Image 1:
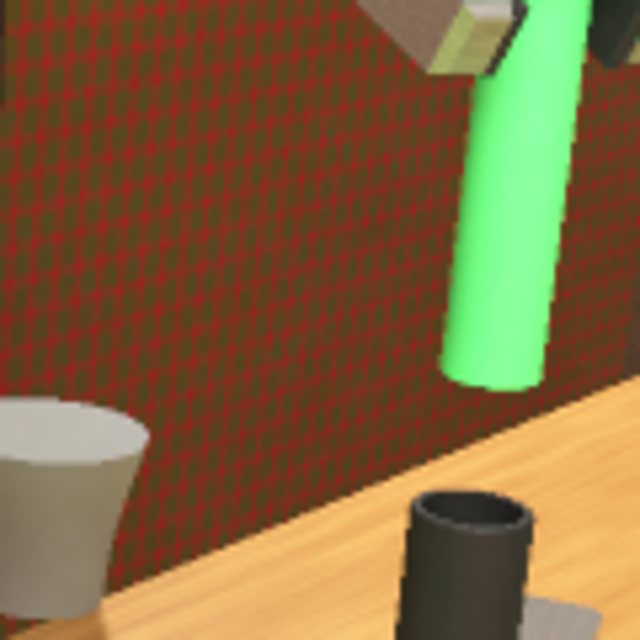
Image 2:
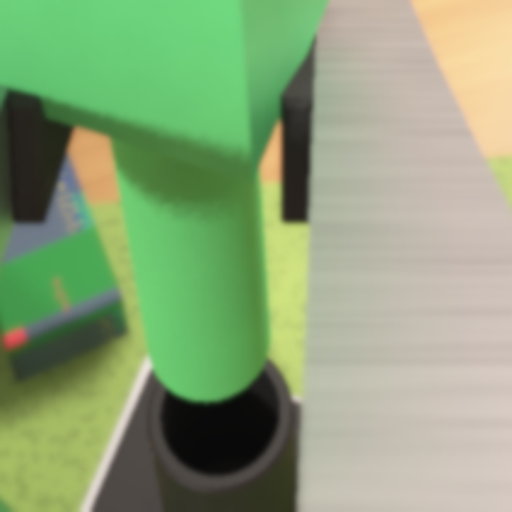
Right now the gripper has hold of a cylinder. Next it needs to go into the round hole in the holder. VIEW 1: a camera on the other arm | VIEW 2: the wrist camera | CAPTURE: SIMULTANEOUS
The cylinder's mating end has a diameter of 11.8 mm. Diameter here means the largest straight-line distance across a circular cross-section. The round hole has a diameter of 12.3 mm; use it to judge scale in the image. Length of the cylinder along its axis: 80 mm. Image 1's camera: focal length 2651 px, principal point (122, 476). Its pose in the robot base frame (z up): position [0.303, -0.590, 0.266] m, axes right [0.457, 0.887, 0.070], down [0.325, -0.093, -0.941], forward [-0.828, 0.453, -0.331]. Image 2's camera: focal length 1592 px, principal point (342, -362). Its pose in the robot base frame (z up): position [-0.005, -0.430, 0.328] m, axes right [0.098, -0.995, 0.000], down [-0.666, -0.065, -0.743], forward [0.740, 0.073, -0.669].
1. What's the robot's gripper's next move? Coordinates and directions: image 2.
It's lined up and straight, so guide it straight in.
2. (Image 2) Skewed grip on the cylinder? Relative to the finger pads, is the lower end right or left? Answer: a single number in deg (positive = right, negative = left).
0.0
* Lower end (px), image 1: (490, 373)
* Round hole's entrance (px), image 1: (472, 508)
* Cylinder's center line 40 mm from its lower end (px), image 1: (532, 36)
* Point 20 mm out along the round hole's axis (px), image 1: (492, 349)
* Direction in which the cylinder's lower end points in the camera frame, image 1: [-0.07, 0.94, 0.34]
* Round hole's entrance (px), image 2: (220, 412)
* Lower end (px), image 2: (209, 337)
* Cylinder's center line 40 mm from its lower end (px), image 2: (180, 101)
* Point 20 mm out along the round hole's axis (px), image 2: (209, 322)
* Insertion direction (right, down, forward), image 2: [0.00, 0.74, 0.67]
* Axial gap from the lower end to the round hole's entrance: 17.0 mm
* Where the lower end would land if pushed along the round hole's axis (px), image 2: (218, 412)
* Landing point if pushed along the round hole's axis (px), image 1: (473, 508)
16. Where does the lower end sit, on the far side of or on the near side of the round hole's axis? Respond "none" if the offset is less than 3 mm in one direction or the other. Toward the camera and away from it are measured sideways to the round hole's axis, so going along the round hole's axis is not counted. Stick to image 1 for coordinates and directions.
none
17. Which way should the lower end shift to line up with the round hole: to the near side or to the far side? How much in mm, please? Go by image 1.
Near side, 0.1 mm
